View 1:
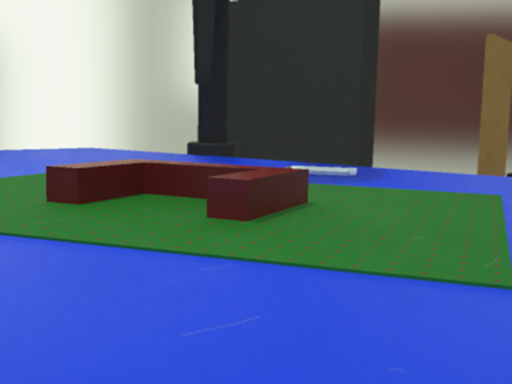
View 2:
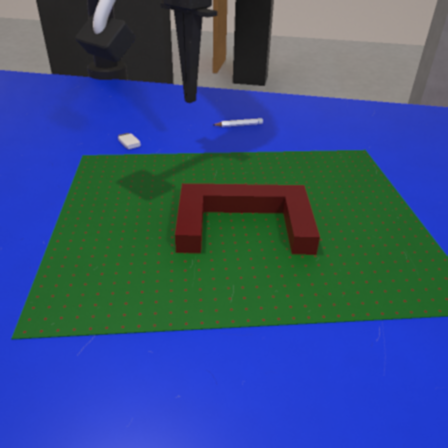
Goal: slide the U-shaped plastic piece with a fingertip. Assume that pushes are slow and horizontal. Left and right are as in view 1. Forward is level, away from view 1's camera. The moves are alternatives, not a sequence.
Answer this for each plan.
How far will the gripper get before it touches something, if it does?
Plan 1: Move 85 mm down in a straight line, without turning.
All the way
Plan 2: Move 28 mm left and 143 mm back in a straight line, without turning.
All the way
